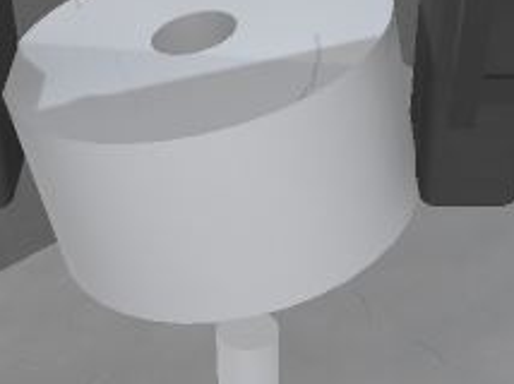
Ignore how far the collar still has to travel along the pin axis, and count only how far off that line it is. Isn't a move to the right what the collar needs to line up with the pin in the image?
Yes
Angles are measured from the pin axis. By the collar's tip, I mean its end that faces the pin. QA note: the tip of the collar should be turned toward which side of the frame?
Left
